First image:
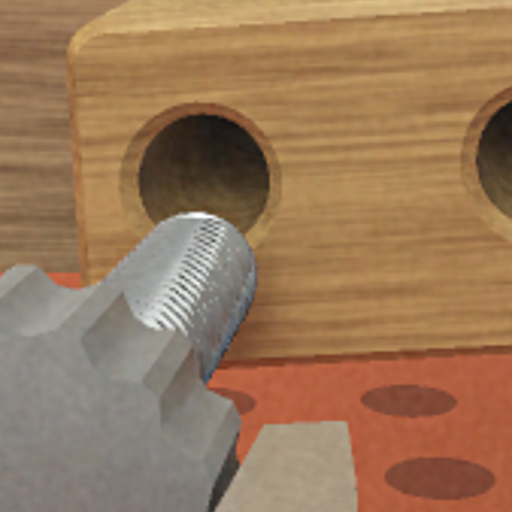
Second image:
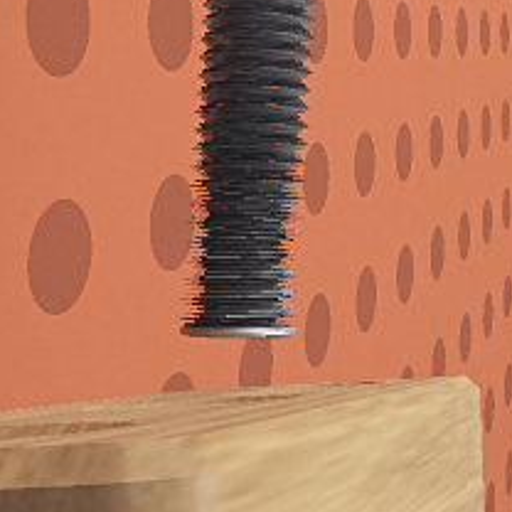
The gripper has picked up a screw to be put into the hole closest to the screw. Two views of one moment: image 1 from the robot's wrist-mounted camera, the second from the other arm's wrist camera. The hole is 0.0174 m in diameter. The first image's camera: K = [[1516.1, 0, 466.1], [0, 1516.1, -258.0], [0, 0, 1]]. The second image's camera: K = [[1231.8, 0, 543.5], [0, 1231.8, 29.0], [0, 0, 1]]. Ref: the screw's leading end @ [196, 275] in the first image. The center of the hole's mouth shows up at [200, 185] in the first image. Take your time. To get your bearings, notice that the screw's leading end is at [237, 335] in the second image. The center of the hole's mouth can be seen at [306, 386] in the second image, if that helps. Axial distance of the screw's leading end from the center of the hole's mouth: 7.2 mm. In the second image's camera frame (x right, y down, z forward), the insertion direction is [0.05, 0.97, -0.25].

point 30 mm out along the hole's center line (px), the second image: [305, 164]
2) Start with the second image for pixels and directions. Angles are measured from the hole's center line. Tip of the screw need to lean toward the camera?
Yes
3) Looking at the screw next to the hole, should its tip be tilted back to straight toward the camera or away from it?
Its tip should be tilted back toward the camera.
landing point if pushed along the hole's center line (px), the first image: [209, 257]
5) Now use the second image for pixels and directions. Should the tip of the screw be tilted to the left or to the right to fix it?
The tip should be tilted to the right.
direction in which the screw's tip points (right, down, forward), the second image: [-0.02, 0.98, -0.19]
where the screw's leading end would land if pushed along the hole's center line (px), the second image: [237, 390]
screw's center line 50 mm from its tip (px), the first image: [94, 411]
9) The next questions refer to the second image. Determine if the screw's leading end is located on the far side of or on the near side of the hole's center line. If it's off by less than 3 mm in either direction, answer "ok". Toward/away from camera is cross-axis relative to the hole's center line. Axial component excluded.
ok
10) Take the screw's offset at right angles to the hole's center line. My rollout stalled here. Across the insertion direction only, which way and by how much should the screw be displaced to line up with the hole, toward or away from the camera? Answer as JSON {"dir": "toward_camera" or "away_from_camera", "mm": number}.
{"dir": "toward_camera", "mm": 2.0}
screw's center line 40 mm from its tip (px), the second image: [257, 46]
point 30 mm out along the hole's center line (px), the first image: [136, 260]
